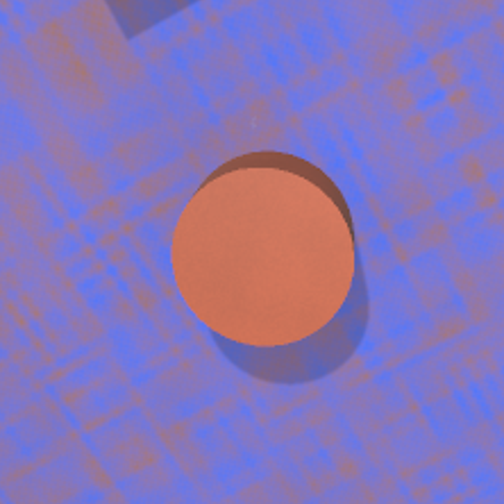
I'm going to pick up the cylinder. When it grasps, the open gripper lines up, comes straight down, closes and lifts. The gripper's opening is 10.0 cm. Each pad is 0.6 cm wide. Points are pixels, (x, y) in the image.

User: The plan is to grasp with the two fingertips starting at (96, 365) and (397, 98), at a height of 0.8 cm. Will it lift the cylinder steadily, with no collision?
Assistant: Yes
